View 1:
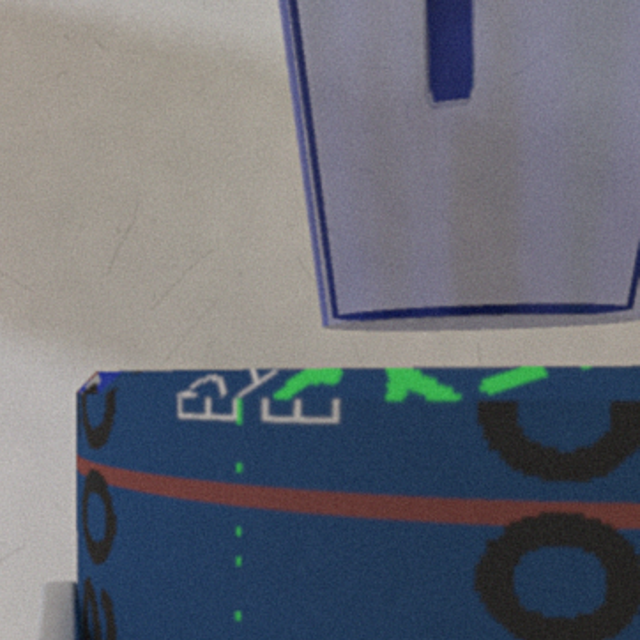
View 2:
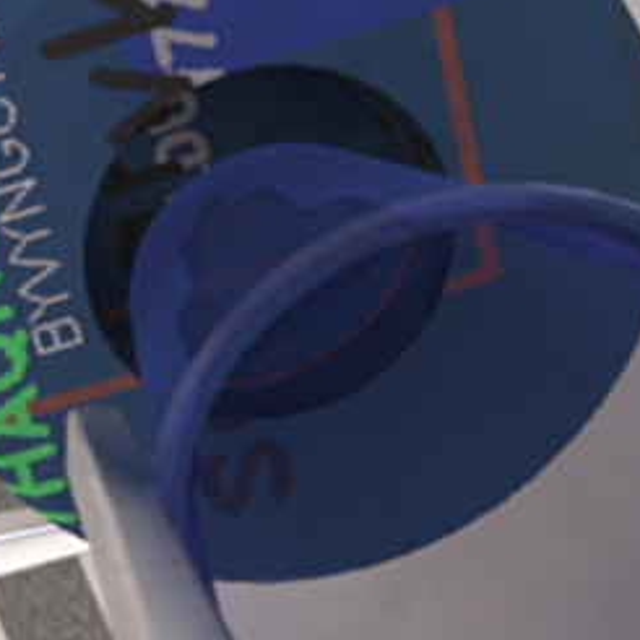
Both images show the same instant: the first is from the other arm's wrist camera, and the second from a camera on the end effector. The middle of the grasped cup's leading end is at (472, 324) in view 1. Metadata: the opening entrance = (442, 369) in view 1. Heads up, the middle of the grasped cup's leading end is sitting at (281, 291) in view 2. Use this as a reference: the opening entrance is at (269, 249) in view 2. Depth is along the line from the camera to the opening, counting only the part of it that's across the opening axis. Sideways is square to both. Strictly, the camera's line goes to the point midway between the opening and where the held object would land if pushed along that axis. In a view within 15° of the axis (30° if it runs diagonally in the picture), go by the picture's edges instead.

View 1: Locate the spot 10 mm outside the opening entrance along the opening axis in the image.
(444, 269)
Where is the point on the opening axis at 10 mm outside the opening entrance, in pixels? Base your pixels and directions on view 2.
(304, 284)
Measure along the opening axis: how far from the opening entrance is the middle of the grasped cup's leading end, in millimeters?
4.5 mm
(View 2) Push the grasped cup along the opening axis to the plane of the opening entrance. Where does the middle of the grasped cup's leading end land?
(266, 275)
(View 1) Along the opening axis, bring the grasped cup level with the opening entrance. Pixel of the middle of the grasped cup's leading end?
(472, 369)
